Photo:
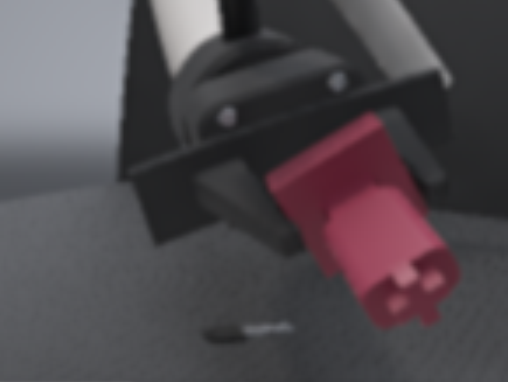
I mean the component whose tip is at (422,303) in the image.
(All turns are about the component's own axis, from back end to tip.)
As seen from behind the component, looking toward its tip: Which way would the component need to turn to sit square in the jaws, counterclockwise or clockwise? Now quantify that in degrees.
counterclockwise, 16°

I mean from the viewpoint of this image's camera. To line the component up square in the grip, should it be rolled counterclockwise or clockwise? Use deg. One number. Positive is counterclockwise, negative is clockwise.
-16

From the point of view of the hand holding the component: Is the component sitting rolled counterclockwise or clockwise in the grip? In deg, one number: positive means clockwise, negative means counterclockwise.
16
